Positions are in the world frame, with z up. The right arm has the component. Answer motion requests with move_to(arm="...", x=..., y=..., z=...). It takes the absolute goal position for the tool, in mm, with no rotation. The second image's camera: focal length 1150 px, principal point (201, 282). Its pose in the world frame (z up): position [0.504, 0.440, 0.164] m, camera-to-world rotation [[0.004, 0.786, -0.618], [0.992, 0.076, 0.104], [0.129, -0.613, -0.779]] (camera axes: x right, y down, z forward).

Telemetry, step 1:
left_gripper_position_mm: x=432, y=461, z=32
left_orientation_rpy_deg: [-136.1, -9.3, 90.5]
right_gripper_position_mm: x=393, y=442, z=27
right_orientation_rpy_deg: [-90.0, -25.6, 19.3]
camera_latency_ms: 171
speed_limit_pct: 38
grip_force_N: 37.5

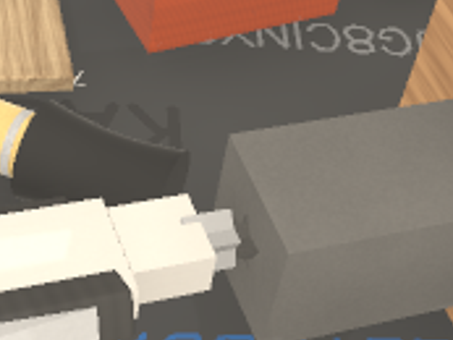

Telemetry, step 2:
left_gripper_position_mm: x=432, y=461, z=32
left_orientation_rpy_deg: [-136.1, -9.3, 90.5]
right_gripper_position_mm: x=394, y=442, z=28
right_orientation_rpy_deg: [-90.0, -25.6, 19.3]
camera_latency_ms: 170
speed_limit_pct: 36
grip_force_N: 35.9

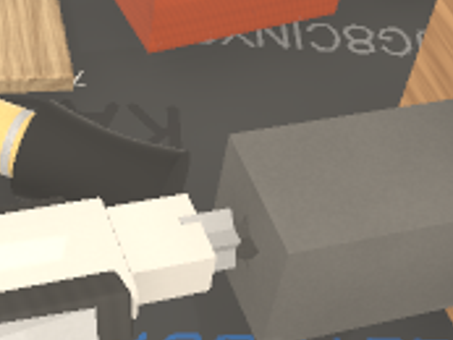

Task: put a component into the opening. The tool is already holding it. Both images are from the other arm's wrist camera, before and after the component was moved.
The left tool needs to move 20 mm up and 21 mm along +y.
move_to(arm="left", x=432, y=482, z=52)
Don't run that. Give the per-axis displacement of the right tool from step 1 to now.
x=1, y=0, z=1
